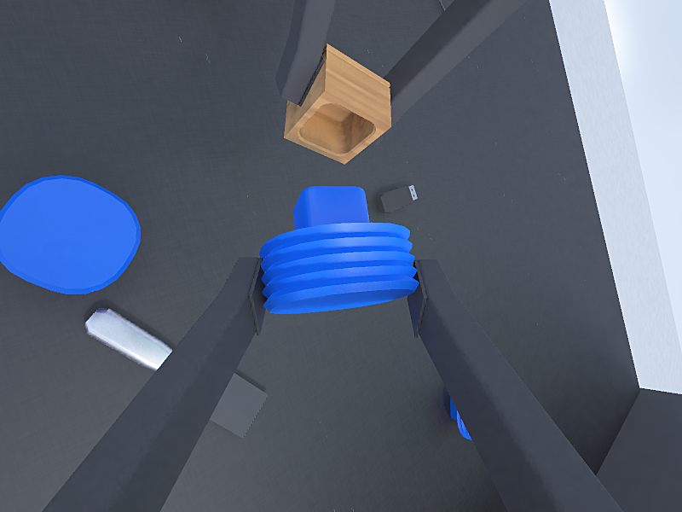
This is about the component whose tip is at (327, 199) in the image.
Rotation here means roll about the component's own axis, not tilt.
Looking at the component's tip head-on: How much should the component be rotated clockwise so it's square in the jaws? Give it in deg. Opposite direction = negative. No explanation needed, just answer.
17

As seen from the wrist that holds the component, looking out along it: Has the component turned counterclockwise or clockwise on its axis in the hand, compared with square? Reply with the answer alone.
clockwise

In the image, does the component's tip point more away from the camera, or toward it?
away

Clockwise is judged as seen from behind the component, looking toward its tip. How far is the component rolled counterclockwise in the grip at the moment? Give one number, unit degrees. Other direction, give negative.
-17

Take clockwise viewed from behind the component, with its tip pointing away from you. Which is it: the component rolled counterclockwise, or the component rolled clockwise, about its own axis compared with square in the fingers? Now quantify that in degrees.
clockwise, 17 degrees
